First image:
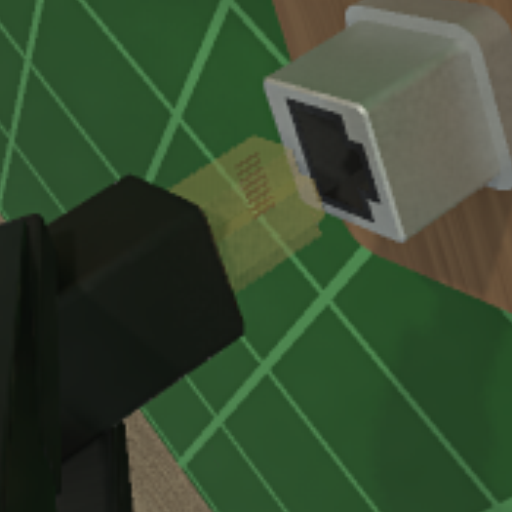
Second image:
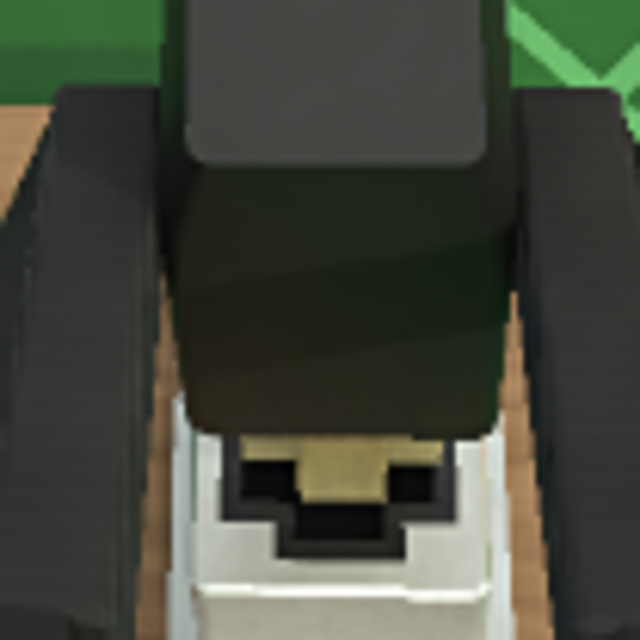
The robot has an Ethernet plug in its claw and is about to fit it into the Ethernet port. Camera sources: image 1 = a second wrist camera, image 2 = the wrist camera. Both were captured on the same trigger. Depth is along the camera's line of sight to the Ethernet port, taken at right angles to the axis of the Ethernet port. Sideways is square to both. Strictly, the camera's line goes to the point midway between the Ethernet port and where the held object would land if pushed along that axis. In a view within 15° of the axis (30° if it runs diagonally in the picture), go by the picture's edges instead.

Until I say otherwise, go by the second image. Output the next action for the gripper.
It's lined up and straight, so slide it straight in.
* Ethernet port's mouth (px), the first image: [329, 159]
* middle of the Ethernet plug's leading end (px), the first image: [288, 183]
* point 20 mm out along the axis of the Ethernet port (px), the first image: [197, 245]
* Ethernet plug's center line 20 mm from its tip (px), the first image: [152, 273]
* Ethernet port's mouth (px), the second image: [337, 443]
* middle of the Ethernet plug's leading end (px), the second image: [341, 405]
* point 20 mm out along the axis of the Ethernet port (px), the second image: [335, 318]
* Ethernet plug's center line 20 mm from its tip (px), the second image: [338, 272]
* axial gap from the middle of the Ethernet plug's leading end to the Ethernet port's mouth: 6.3 mm
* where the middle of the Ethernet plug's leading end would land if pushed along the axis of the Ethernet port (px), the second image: [342, 442]
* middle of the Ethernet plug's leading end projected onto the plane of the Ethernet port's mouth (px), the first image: [328, 157]
